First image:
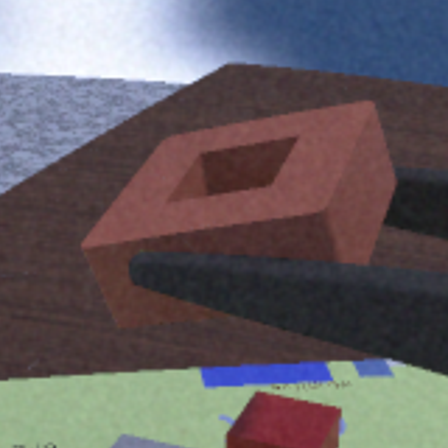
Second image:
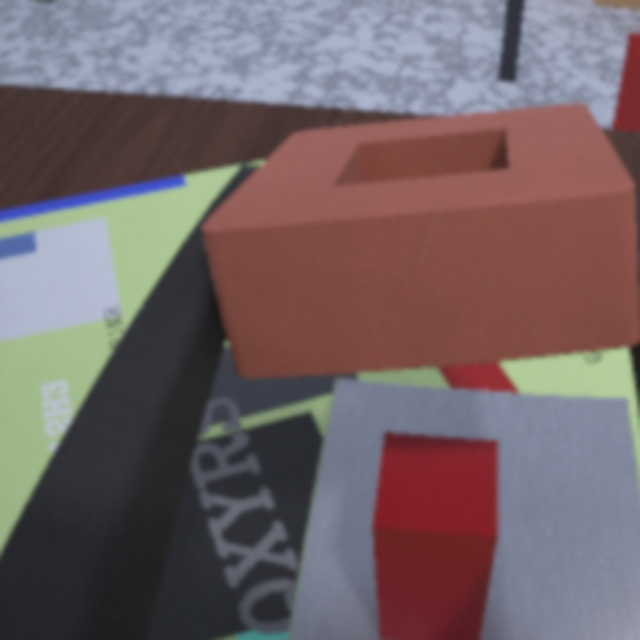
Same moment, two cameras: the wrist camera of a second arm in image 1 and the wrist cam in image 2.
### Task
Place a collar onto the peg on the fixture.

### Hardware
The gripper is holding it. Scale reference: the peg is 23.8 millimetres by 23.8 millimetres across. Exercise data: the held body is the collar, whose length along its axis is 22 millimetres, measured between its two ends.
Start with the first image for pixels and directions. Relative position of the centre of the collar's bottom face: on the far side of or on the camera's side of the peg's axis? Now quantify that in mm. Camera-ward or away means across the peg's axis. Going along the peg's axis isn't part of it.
0.8 mm to the far side
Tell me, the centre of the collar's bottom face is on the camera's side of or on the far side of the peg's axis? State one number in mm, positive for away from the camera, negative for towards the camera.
+0.8
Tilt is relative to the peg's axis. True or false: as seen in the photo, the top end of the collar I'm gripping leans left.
True
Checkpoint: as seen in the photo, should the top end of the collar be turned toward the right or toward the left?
right
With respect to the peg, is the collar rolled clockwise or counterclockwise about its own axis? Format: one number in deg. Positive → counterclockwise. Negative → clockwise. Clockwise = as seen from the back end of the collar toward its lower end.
+1
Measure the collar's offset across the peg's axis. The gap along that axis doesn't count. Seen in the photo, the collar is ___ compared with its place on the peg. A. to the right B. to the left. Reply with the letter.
B
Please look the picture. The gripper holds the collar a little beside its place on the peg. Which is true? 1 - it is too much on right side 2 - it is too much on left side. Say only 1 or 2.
2
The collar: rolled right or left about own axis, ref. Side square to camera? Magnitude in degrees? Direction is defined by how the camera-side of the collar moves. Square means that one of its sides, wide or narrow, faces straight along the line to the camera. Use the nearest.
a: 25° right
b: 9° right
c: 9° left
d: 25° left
d
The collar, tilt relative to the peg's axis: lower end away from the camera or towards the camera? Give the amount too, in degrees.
6° away
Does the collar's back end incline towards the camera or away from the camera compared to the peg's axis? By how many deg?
6° towards
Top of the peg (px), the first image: [285, 420]
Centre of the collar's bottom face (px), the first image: [262, 250]
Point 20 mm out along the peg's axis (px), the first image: [289, 351]
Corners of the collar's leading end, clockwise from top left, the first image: [193, 209], [398, 179], [353, 305], [113, 330]
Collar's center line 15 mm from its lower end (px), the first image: [243, 194]
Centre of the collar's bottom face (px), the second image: [443, 282]
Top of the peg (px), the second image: [438, 482]
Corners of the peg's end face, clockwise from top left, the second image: [384, 431], [498, 439], [498, 535], [372, 526]
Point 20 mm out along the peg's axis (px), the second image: [442, 419]
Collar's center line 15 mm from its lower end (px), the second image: [431, 196]
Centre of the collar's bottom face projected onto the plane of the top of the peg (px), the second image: [433, 452]
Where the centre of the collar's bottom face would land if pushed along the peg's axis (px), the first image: [256, 417]
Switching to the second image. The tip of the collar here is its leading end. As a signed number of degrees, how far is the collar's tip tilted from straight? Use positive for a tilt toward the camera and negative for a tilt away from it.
+17°
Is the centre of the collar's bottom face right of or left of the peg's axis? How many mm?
1.3 mm left
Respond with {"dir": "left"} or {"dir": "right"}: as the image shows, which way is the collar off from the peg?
{"dir": "left"}
